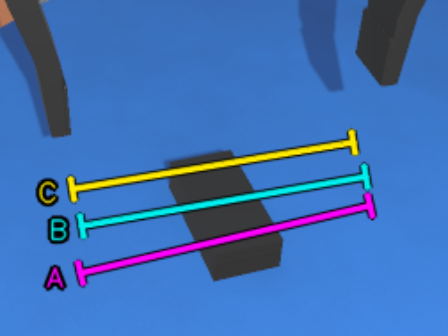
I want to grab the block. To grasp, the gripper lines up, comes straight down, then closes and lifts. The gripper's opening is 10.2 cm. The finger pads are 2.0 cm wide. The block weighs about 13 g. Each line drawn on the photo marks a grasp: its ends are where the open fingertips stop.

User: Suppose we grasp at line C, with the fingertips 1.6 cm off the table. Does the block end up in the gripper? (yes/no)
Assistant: no
